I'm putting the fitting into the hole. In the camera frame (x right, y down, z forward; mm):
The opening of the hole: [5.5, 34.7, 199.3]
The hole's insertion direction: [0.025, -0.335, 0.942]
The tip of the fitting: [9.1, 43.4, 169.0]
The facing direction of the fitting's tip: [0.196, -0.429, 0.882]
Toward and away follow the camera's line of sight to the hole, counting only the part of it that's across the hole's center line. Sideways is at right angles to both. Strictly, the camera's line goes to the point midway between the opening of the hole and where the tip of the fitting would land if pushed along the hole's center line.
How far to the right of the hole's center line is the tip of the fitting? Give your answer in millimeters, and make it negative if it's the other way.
4
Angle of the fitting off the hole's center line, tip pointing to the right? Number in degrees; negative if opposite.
10
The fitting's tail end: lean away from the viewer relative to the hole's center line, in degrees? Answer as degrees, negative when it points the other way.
6
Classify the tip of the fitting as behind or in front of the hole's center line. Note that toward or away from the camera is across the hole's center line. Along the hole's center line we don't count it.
In front
